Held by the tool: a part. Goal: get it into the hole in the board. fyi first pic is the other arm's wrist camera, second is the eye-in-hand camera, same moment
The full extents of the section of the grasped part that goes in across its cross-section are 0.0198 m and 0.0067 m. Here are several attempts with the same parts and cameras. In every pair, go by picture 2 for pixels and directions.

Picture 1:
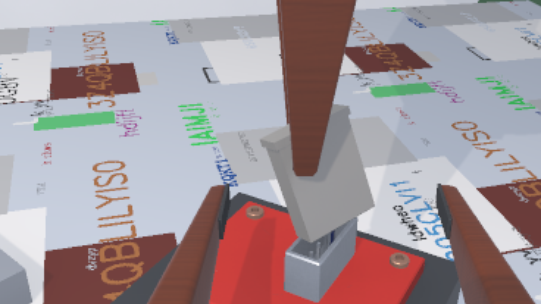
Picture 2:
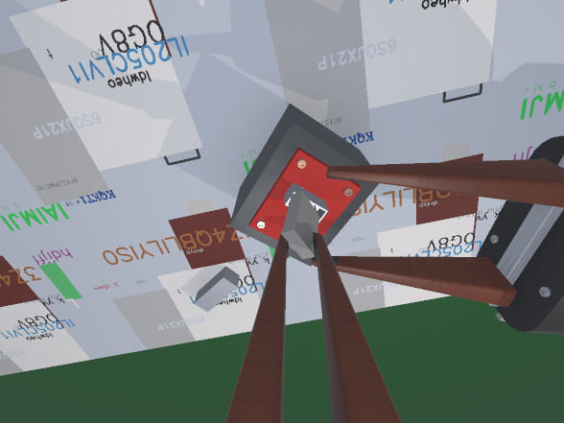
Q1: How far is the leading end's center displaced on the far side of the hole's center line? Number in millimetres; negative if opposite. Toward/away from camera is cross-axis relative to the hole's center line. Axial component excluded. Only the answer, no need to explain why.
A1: -3

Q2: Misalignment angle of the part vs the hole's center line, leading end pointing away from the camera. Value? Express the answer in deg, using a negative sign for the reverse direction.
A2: -17

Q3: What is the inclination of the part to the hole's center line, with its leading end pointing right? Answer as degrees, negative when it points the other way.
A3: 14

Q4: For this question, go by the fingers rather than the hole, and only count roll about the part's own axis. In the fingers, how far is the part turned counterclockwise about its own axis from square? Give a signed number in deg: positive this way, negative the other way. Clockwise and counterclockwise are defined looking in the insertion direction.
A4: 29

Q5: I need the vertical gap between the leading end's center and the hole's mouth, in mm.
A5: 3 mm

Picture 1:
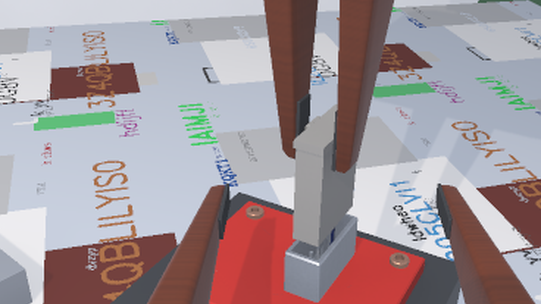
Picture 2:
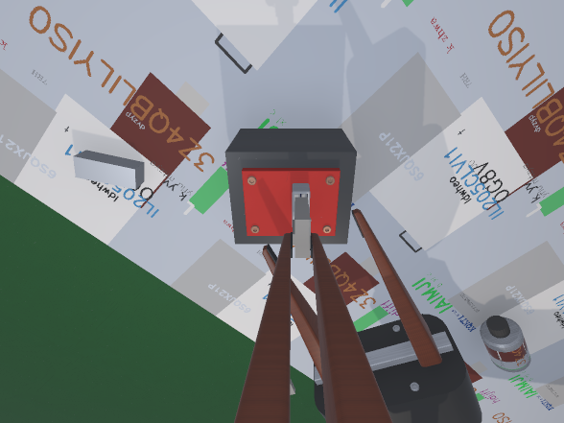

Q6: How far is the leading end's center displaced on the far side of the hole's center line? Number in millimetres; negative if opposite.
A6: 0

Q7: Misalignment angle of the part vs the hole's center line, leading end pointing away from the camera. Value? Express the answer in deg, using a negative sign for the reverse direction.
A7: 0

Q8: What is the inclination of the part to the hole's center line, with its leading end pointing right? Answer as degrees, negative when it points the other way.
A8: 0

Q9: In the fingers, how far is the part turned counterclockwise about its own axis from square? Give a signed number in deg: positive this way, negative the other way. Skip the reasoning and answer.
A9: 0

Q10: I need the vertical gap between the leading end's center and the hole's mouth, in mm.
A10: 3 mm

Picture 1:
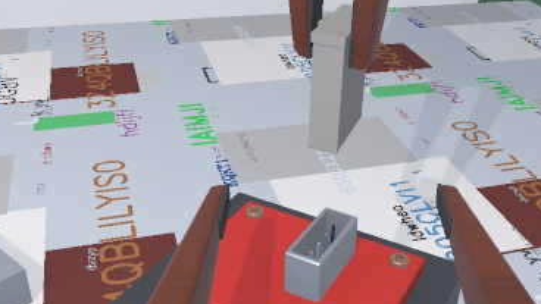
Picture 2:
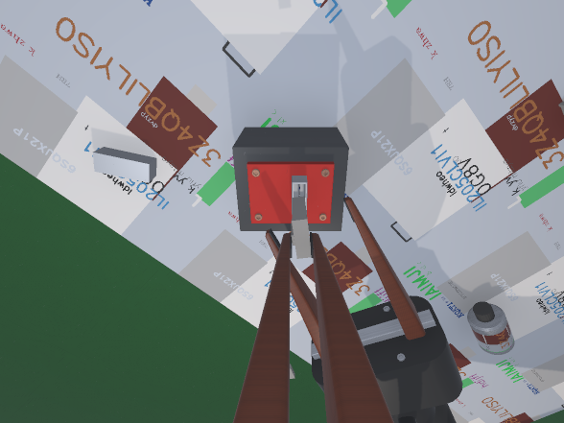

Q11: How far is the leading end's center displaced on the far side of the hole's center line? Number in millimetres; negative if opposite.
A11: -4

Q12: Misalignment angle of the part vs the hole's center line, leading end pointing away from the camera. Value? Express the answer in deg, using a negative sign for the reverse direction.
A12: 0

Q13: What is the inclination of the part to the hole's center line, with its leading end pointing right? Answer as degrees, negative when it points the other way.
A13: 0

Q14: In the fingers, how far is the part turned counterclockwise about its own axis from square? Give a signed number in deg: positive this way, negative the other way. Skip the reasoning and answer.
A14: 7

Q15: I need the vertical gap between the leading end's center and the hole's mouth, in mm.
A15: 27 mm
